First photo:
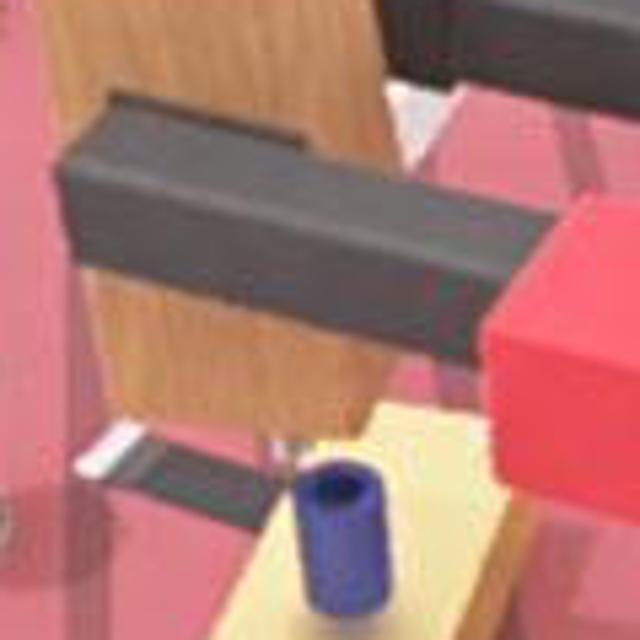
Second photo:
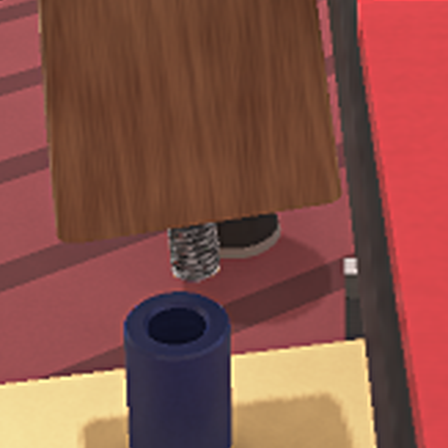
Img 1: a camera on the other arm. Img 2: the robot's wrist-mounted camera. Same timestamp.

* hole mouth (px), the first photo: (337, 486)
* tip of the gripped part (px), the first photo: (295, 446)
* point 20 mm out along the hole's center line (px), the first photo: (322, 353)
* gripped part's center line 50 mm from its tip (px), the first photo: (220, 87)
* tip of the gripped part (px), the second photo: (196, 268)
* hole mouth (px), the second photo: (176, 322)
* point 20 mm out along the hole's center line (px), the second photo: (171, 174)
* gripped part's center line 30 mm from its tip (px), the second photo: (174, 42)
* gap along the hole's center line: 3 mm
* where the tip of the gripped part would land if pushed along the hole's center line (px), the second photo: (196, 286)
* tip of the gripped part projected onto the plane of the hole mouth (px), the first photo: (298, 462)

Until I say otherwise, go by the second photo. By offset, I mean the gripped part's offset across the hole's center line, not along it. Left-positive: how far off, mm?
-2 mm

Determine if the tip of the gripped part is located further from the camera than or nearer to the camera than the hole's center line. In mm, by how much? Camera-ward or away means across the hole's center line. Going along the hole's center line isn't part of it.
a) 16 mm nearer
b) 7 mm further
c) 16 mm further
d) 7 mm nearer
b

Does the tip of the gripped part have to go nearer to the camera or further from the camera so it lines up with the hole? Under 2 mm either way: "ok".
nearer

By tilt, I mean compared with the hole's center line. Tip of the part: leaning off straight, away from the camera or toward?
Toward

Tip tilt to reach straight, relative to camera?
2° away from the camera.

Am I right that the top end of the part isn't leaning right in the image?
Yes
